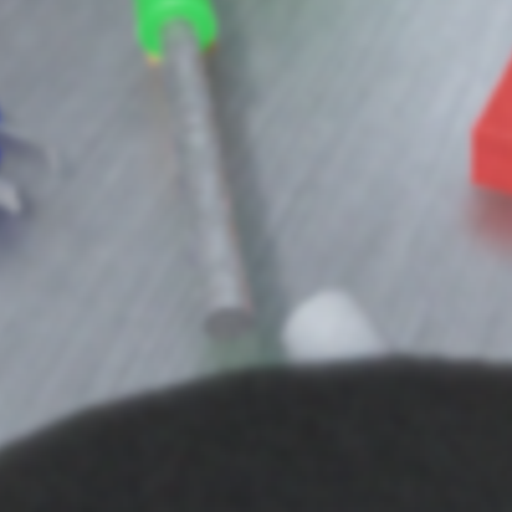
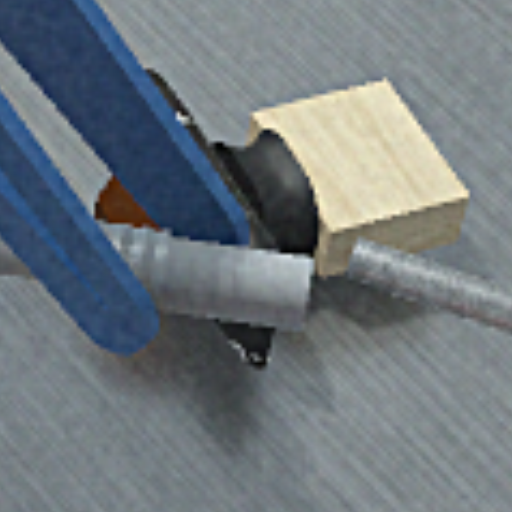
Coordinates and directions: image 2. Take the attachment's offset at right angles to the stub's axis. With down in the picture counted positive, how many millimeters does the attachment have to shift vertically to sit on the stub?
-8.1 mm

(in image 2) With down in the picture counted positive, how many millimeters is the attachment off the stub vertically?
8.1 mm

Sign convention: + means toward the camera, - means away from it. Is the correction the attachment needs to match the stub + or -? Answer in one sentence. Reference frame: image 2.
The correction is -.

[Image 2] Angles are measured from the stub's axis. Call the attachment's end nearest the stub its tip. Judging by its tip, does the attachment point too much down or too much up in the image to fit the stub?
up

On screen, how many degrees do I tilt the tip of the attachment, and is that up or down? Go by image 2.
11°, down

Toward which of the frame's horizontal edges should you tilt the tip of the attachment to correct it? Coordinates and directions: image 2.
Toward the bottom edge

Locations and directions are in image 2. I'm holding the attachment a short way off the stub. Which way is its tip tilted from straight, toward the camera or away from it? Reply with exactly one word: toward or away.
away

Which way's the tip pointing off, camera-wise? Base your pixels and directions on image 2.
Away from the camera.

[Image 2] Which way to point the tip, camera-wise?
Toward the camera.
